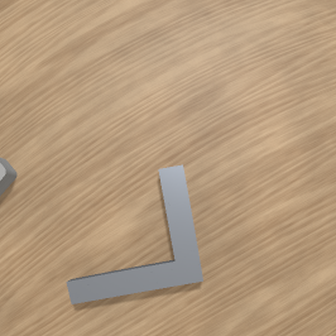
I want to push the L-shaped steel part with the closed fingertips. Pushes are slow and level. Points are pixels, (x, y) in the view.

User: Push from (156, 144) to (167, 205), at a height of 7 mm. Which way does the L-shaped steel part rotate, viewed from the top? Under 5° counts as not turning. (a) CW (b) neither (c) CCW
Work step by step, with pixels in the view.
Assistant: In the view, it goes mostly down.
The center of mass is at (151, 253).
The push's line passes right of the center of mass.
Pushing down, right of the center of mass, turns it clockwise.
Answer: a
